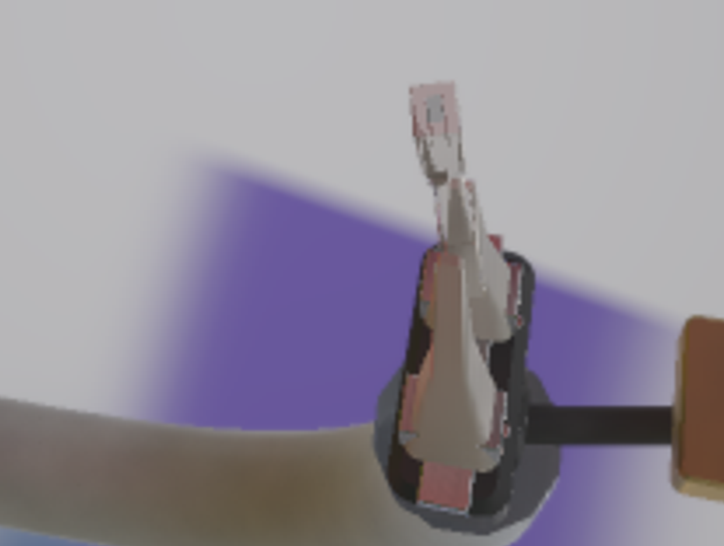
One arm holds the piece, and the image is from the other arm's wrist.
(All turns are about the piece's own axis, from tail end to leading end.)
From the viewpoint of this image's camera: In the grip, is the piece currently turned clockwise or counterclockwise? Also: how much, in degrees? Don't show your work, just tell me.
14 degrees counterclockwise
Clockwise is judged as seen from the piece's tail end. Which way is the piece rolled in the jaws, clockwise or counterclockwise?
clockwise
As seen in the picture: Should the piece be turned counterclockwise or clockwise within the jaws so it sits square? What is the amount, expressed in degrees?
14 degrees clockwise
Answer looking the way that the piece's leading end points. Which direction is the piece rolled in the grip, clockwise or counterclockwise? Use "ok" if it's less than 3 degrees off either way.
clockwise
